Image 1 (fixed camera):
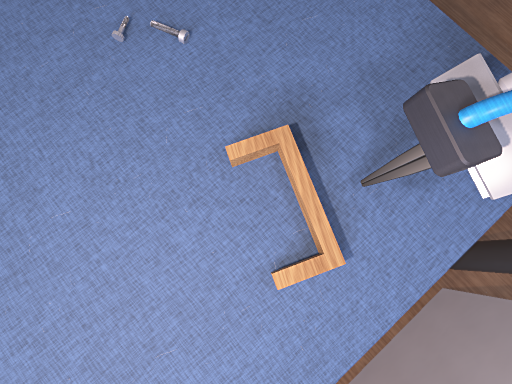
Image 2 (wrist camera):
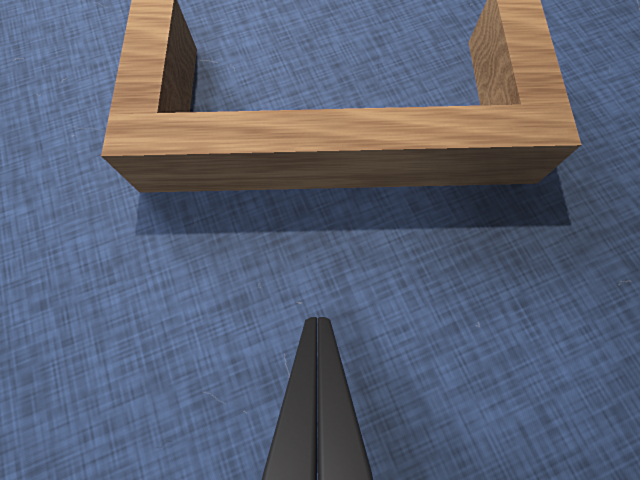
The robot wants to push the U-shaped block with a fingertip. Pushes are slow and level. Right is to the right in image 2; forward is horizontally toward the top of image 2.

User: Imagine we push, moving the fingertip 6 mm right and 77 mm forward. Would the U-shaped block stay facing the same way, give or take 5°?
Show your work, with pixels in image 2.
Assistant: The push goes from [317, 321] to [334, 118].
In image 2, it goes mostly up.
The center of mass is at [336, 117].
The push's line passes through the center of mass.
Pushing up, through the center of mass, slides it with almost no turn.
Answer: Yes.

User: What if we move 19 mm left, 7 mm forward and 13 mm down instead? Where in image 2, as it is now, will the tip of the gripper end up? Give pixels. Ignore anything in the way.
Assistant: [266, 305]
